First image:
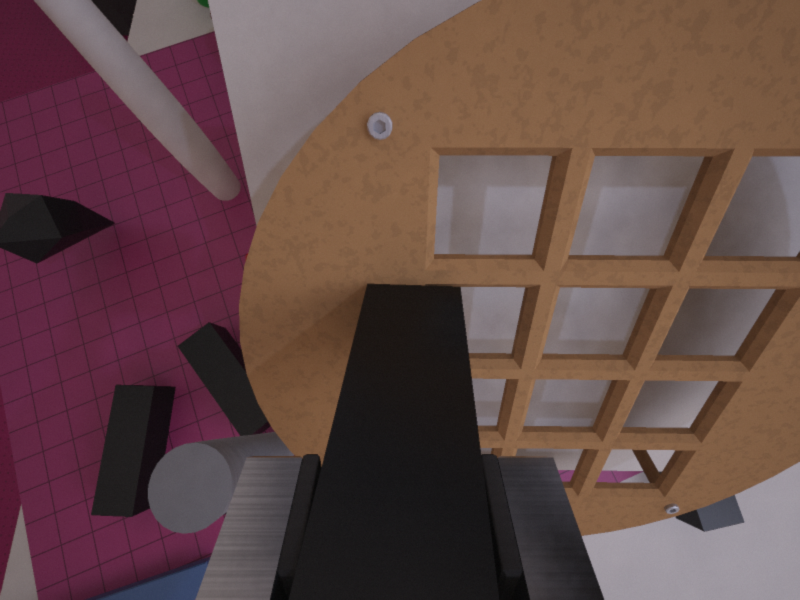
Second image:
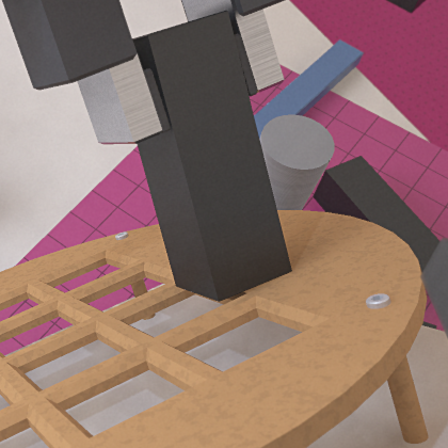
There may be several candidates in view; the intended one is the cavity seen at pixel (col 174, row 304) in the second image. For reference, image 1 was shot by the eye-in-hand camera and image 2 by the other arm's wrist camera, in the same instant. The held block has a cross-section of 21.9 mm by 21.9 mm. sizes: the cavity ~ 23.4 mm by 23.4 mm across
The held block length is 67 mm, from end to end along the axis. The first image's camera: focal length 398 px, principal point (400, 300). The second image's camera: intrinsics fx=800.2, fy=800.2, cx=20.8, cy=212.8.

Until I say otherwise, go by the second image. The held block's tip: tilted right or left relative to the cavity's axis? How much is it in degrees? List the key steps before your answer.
Tip at (232, 279)
50 mm back along its center line: (184, 95)
If it were straight, that would be at (175, 98)
The difference has a component of 8.8 px right
At about 4.08 px/mm, that's 8.8 / 4.08 = 2.2 mm
Its rear end leans asin(2.2 / 50) = 3° that way, so its tip points left
Answer: Left, 3°
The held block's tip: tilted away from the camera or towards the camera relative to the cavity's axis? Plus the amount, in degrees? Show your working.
If it were straight, the held block would be seen about 71° from end-on
It's seen about 72° from end-on
Its rear end leans 72 - 71 = 1° away from the camera, so its tip points towards the camera
Answer: Towards, 1°
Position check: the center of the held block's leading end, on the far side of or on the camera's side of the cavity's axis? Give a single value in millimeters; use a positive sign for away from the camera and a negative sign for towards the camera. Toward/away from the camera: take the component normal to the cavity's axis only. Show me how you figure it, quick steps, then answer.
The second image: tip at (232, 279), cavity at (174, 304)
The first image: tip at (412, 321), cavity at (476, 329)
Let g be the gap along the axis, d the offset away from the second image's camera, and s the offset to the right in the second image
s ≈ 16.0 mm
In the second image it looks 1.9 mm out along the axis: 0.94 g + 0.34 d - 0.01 s = 1.9
In the first image it looks -14.9 mm across the axis (right is positive): -0.66 d - 0.75 s = -14.9
Solving: g = 0.6 mm, d = 4.4 mm
Answer: 4.4
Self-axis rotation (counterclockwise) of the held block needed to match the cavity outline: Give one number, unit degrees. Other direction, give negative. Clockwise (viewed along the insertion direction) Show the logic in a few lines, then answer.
Across its tip, its midline runs from (196, 294) to (267, 265)
Matched to the cavity, that would run from (196, 294) to (267, 265)
So it's rolled about 0°
Answer: 0
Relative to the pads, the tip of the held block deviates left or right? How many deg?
Left, 4°
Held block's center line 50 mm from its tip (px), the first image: (401, 526)
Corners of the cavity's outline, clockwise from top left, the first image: (432, 291), (530, 291), (514, 364), (428, 363)
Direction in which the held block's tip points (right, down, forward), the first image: [0.06, -0.56, 0.83]
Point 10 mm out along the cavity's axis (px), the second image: (163, 269)
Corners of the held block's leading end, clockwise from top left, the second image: (176, 287), (244, 260), (292, 271), (218, 302)
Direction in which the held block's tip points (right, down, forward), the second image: [0.29, 0.94, 0.17]
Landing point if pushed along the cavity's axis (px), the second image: (232, 282)
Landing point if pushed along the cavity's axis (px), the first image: (412, 320)
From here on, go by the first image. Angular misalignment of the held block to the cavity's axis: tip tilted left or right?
Right
